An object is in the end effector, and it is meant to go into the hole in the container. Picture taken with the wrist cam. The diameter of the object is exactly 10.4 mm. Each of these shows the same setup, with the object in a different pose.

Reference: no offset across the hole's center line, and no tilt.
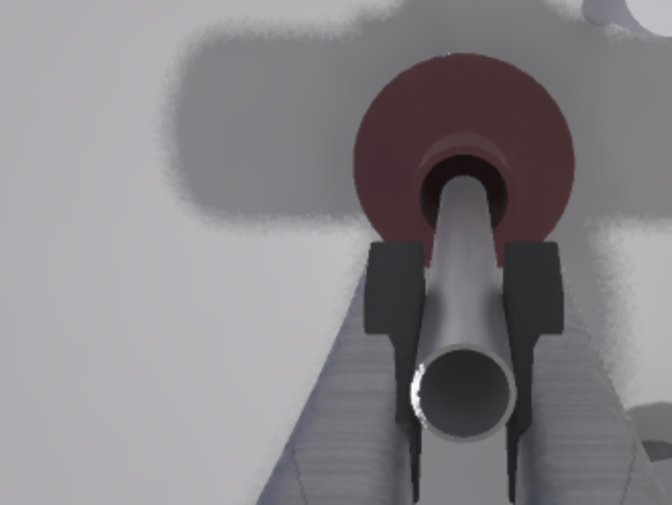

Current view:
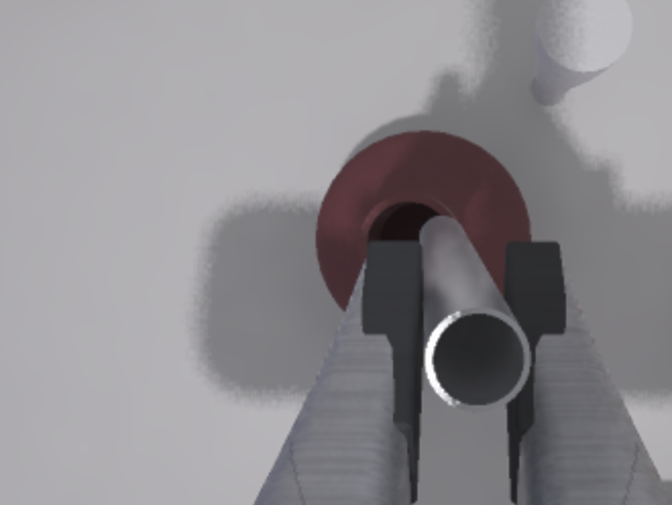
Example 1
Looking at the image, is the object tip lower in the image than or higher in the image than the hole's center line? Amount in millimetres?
1.6 mm higher
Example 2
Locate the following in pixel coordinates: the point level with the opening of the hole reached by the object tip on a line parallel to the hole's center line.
[443, 237]
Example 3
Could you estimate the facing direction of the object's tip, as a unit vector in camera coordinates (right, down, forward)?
[-0.06, -0.02, 1.00]

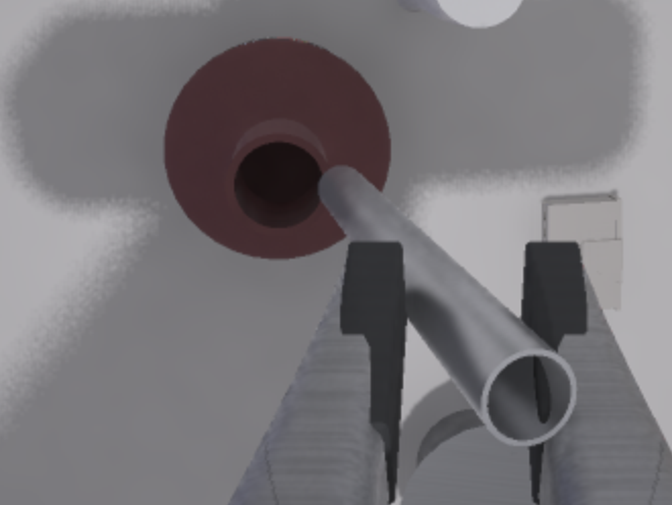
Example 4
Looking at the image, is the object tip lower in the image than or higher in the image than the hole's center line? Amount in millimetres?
0.3 mm higher
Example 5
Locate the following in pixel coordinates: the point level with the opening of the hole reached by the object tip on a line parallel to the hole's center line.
[339, 181]
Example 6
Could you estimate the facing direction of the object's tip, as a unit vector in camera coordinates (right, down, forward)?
[-0.30, -0.16, 0.94]

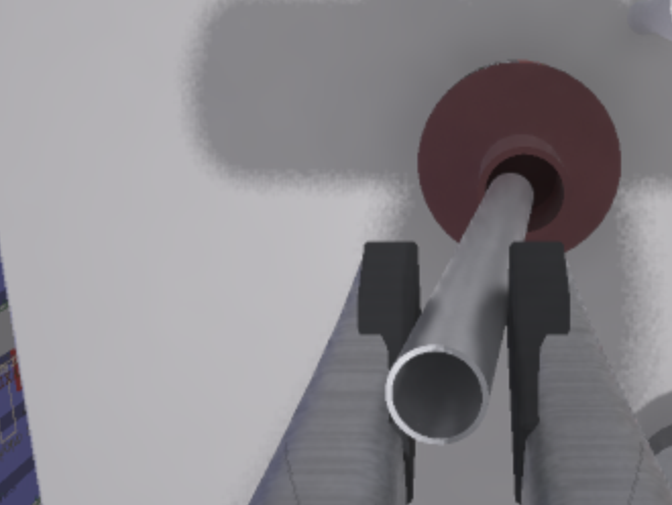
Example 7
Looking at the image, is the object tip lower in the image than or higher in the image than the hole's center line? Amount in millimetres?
3.5 mm higher
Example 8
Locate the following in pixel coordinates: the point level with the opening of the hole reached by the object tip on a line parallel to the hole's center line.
[509, 179]
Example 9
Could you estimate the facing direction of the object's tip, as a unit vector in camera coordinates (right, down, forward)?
[0.12, -0.14, 0.98]

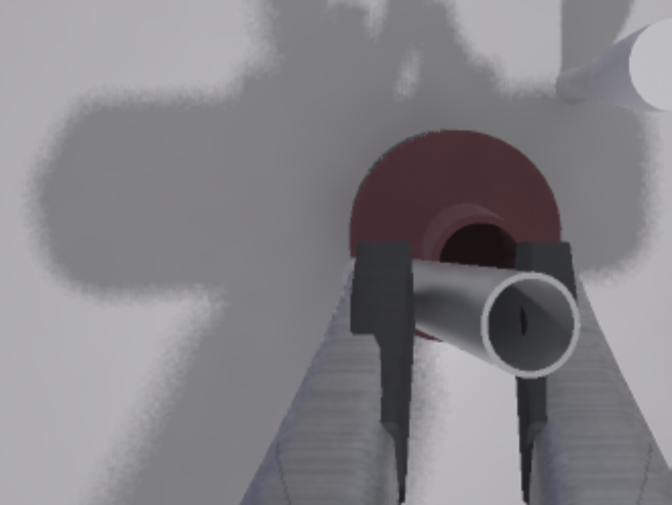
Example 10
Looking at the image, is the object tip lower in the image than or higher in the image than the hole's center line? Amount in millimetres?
0.9 mm lower
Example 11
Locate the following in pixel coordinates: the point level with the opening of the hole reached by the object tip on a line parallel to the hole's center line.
[365, 270]
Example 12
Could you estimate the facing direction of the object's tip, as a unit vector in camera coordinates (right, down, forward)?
[-0.25, 0.09, 0.96]

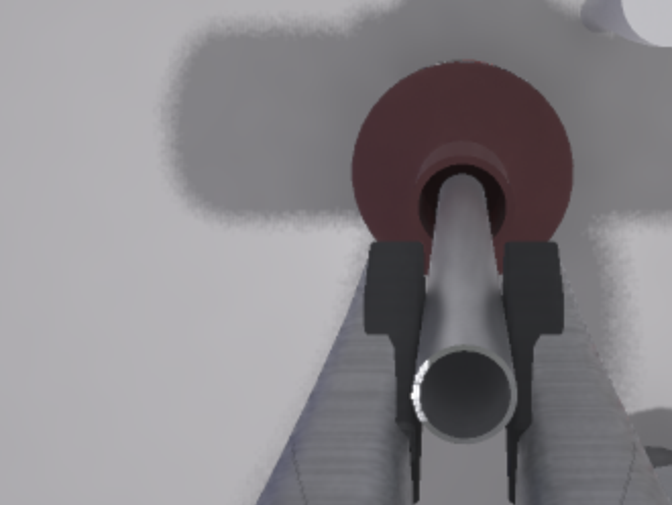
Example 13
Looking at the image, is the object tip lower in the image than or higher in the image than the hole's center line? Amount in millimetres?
2.5 mm higher
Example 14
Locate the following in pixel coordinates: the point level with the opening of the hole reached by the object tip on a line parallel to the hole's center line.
[461, 196]
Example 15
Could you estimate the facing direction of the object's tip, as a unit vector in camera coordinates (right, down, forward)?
[0.00, -0.13, 0.99]

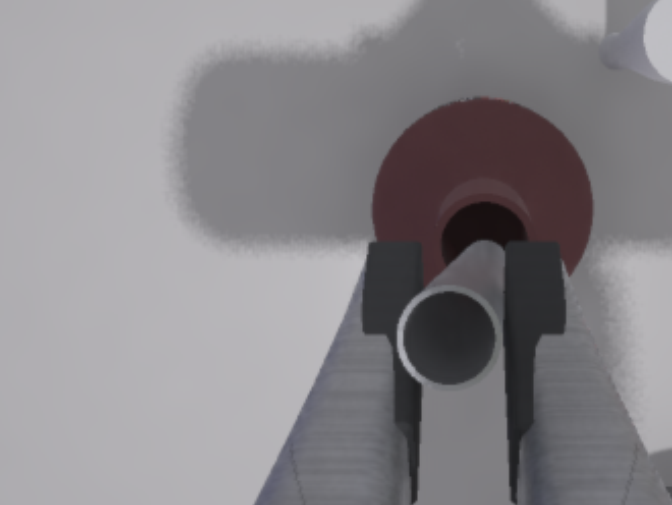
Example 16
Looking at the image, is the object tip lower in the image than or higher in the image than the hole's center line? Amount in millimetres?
3.8 mm lower
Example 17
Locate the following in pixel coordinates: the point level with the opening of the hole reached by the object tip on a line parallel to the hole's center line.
[484, 261]
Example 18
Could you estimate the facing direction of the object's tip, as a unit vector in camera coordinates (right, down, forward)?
[0.05, 0.05, 1.00]

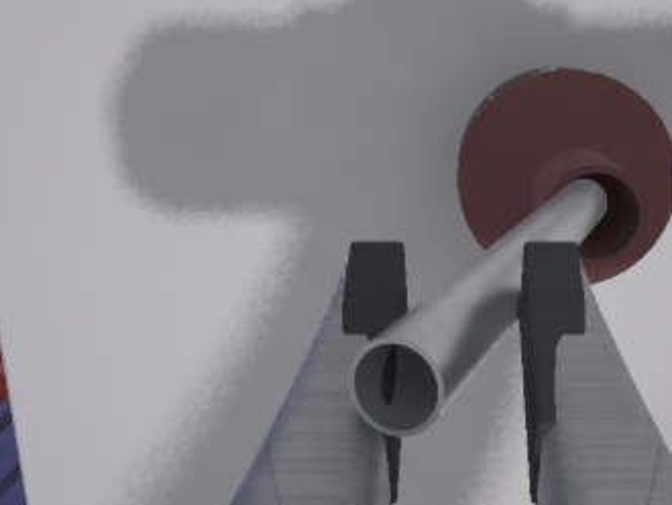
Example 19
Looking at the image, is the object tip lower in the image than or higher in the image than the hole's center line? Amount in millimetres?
4.2 mm higher
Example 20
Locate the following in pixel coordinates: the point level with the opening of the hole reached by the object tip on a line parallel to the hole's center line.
[580, 198]
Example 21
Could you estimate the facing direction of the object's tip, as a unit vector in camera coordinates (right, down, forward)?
[0.30, -0.12, 0.95]
